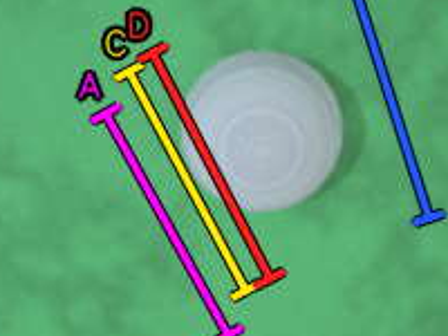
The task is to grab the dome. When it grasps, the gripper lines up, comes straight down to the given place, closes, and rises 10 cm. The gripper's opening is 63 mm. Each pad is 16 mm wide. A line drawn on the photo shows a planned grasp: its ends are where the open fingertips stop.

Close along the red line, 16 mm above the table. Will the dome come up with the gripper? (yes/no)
no
